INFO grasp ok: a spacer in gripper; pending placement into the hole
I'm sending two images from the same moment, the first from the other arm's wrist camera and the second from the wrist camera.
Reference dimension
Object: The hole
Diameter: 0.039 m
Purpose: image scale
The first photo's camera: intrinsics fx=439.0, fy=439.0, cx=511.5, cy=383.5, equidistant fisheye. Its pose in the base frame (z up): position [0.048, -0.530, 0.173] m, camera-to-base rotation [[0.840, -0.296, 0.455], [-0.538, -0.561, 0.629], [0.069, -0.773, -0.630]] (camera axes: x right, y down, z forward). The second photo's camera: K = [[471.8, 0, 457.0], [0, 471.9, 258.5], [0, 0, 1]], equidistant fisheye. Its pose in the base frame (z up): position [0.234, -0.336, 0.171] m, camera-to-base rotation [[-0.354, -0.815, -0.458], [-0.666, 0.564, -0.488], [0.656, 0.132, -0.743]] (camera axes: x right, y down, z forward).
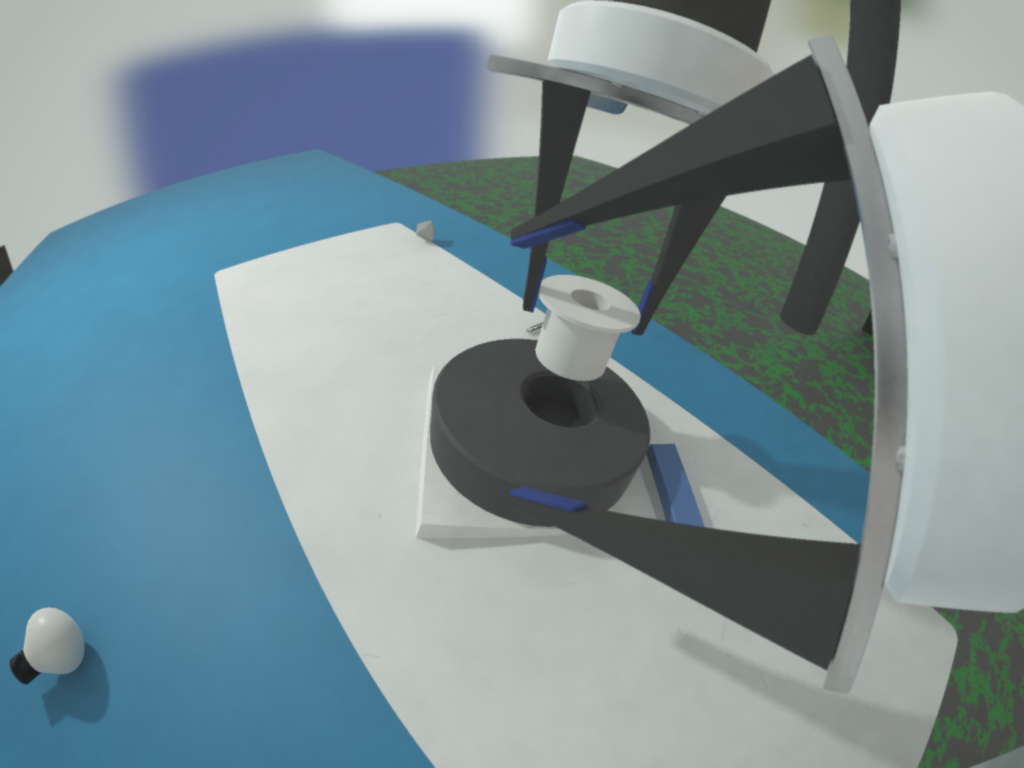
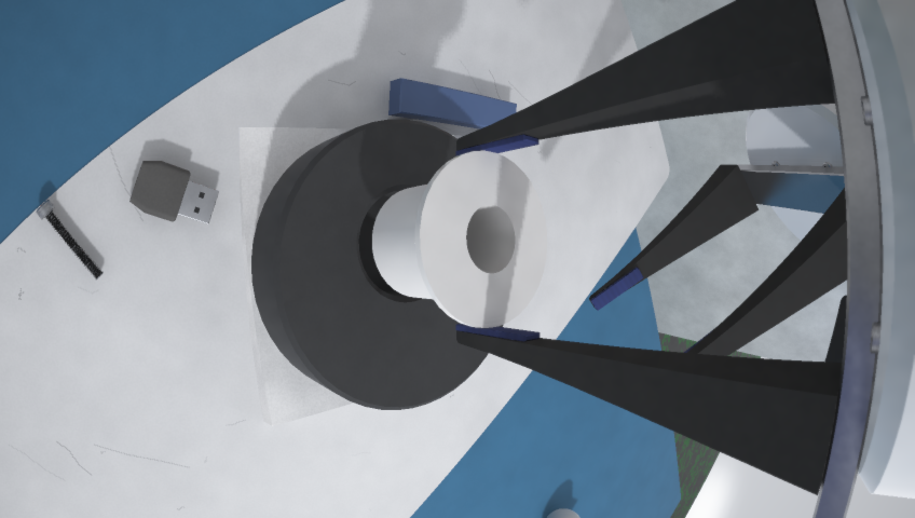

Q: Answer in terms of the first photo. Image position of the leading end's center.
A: (570, 357)

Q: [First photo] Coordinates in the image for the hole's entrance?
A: (562, 397)

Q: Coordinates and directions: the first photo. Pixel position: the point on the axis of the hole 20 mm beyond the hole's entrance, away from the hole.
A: (572, 365)

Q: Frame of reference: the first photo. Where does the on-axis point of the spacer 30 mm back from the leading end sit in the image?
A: (588, 304)

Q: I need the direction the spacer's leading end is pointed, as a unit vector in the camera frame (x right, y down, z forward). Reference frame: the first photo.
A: [-0.20, 0.76, 0.61]

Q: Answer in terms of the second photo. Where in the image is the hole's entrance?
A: (408, 243)

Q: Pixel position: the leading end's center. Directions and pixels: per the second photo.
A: (419, 242)

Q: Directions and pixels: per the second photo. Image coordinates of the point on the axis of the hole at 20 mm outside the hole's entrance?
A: (443, 243)

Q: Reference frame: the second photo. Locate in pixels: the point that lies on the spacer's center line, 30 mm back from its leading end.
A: (484, 239)

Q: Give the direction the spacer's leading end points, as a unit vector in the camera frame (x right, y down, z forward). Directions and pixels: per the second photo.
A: [-0.65, 0.00, 0.76]

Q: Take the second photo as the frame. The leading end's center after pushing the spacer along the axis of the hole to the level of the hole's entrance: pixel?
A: (388, 242)

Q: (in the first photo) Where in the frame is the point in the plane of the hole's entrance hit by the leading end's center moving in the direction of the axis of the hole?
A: (561, 386)

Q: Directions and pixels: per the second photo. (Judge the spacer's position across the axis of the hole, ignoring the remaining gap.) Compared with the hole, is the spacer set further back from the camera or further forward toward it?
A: Further forward

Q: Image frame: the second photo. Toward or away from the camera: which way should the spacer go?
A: Away from the camera

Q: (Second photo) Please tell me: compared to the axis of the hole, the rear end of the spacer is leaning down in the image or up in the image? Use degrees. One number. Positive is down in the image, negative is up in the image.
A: -1

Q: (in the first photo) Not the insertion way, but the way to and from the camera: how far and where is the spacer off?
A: 8 mm too far from the camera

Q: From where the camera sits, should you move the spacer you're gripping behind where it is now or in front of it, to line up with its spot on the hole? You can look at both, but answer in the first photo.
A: In front
